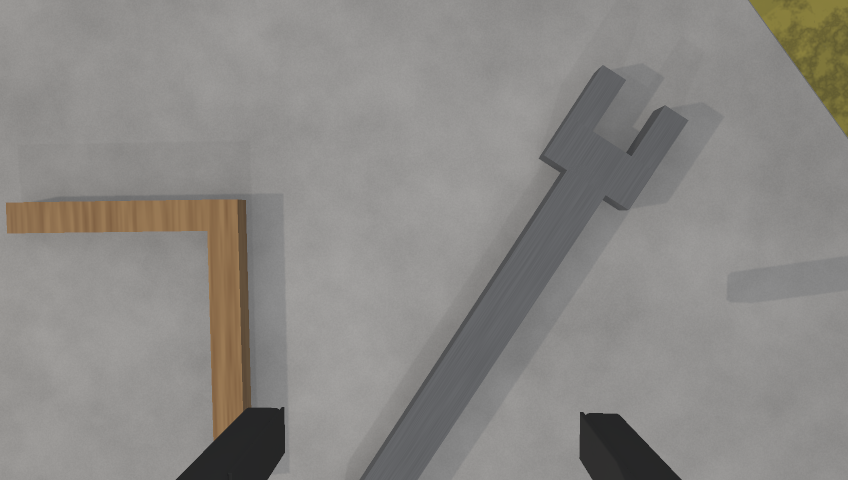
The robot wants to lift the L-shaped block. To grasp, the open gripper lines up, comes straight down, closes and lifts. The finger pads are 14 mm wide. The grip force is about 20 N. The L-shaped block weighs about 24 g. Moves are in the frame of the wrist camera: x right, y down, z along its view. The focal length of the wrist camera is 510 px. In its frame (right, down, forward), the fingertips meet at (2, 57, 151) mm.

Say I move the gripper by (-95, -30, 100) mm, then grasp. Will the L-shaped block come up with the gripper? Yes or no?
Yes

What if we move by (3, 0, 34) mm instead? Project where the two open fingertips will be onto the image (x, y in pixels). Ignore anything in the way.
(317, 394) and (557, 398)

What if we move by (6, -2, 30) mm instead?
(324, 393) and (570, 397)

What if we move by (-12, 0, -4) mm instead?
(239, 435) and (541, 440)

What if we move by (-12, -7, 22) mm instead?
(267, 386) and (523, 390)

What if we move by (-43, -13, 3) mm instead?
(146, 383) and (434, 388)

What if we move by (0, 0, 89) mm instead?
(336, 359) and (521, 362)
